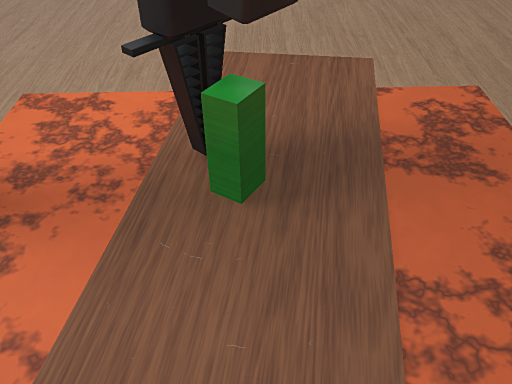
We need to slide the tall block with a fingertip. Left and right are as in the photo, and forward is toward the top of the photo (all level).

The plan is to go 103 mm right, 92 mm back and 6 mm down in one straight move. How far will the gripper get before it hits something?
About 27 mm
